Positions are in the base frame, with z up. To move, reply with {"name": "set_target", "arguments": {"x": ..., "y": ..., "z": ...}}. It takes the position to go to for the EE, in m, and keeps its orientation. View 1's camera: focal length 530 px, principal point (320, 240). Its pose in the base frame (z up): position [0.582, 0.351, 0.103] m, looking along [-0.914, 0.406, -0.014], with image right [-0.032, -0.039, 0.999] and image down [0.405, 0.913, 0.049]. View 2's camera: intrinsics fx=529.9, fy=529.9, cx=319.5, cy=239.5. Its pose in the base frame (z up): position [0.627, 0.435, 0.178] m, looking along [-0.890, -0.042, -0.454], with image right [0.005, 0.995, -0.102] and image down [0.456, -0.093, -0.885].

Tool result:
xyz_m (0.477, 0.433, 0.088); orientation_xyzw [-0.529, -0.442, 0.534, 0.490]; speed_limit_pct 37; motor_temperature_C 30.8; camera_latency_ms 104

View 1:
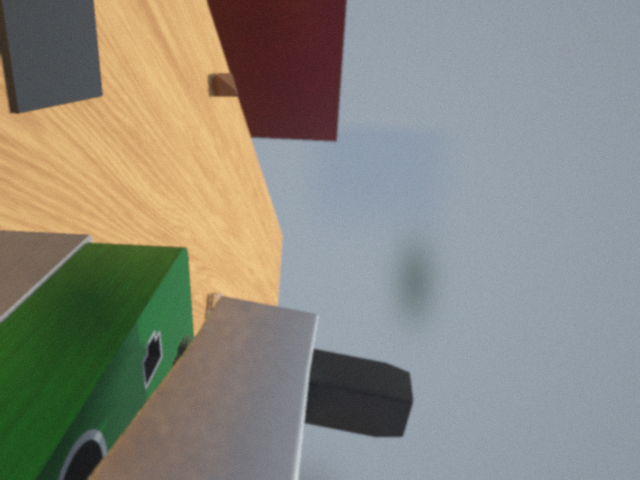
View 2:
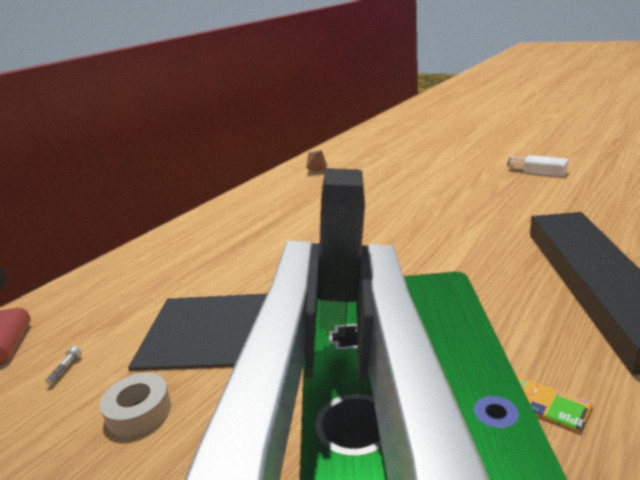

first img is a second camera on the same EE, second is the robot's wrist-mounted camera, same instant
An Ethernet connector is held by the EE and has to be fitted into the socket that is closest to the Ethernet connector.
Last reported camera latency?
104 ms
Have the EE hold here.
{"name": "set_target", "arguments": {"x": 0.477, "y": 0.433, "z": 0.088}}
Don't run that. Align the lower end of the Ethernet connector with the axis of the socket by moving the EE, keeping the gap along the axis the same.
{"name": "set_target", "arguments": {"x": 0.473, "y": 0.437, "z": 0.088}}
